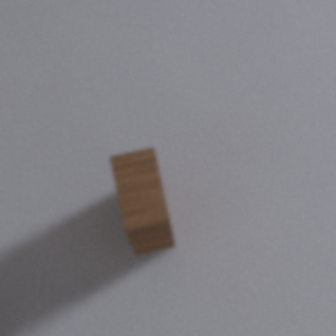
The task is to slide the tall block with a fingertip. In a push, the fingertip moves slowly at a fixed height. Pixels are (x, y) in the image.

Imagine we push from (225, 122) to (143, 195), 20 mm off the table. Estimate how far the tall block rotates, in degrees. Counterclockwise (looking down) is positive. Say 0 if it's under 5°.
40
